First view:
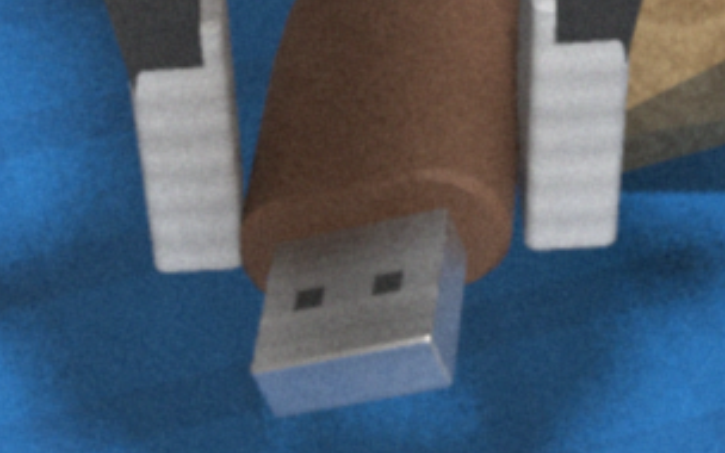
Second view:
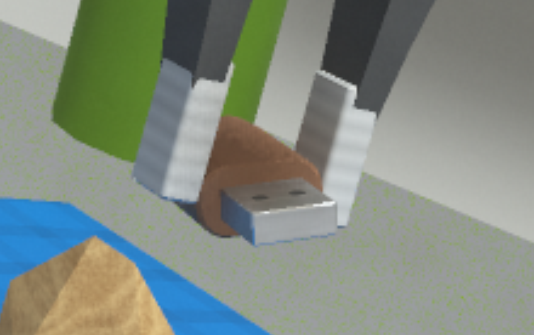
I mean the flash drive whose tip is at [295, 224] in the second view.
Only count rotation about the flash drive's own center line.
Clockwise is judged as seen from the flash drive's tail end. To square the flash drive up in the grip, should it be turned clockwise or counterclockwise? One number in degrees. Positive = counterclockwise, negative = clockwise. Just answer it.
18
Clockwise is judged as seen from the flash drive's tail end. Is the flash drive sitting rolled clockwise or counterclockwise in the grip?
clockwise
